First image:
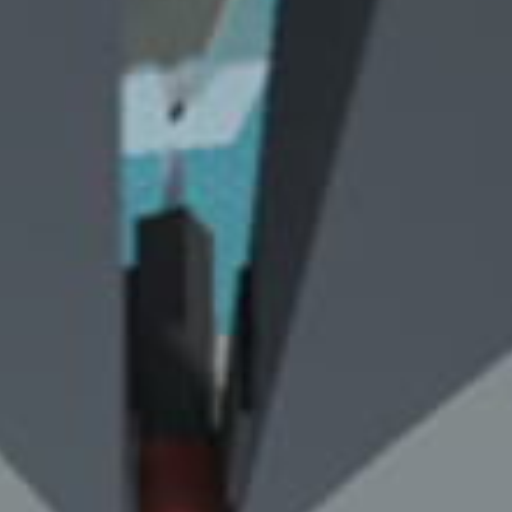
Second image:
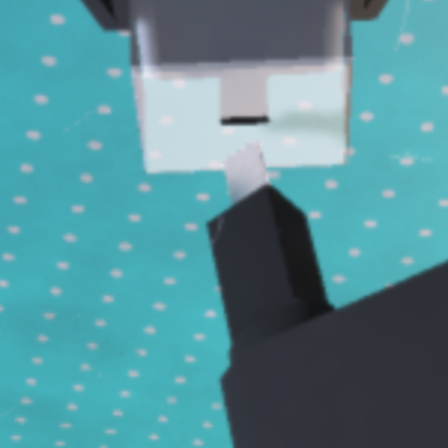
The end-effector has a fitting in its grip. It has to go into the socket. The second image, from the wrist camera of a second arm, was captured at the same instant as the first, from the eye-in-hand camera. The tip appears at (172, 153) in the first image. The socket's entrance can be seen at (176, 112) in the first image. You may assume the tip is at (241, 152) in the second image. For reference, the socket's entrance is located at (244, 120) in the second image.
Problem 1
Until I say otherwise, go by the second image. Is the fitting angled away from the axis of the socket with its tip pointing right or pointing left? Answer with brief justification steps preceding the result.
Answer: Tip at (241, 152)
10 mm back along its center line: (261, 239)
If it were straight, that would be at (245, 256)
The difference has a component of 16.3 px right
At about 12.47 px/mm, that's 16.3 / 12.47 = 1.3 mm
Its tail end leans asin(1.3 / 10) = 7° that way, so its tip points left
So: Left
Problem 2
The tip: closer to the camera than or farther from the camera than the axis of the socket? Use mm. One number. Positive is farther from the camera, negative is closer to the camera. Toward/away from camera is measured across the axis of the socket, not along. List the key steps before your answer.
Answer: The second image: tip at (241, 152), socket at (244, 120)
The first image: tip at (172, 153), socket at (176, 112)
Let g be the gap along the axis, d the offset away from the second image's camera, and s the offset to the right in the second image
s ≈ -0.4 mm
In the second image it looks 2.5 mm out along the axis: 0.81 g + 0.58 d = 2.5
In the first image it looks -1.1 mm across the axis (right is positive): 0.97 d + 0.26 s = -1.1
Solving: g = 3.8 mm, d = -1.0 mm
So: -1.0
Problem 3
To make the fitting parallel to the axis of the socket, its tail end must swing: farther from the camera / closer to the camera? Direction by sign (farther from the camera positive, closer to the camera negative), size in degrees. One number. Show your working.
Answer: Tip at (241, 152)
10 mm back along its center line: (261, 239)
If it were straight, that would be at (245, 256)
The difference has a component of 12.8 px closer to the camera
At about 6.57 px/mm, that's 12.8 / 6.57 = 1.9 mm
Its tail end leans asin(1.9 / 10) = 11° that way, so its tip points farther from the camera
So: +11
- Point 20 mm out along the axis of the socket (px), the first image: (216, 312)
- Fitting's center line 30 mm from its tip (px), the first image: (176, 447)
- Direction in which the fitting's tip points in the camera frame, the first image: [0.00, -0.95, 0.33]
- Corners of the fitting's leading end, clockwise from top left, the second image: (222, 161), (256, 138), (260, 142), (226, 165)
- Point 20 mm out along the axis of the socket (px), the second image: (253, 329)
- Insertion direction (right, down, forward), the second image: [-0.04, -0.92, 0.38]
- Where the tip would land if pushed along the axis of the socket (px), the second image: (239, 113)
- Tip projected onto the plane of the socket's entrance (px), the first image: (165, 115)
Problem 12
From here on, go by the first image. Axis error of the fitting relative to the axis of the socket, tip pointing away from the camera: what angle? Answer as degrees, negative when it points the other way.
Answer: +10
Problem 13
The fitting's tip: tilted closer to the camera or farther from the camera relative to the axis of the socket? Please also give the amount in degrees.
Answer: Farther, 10°
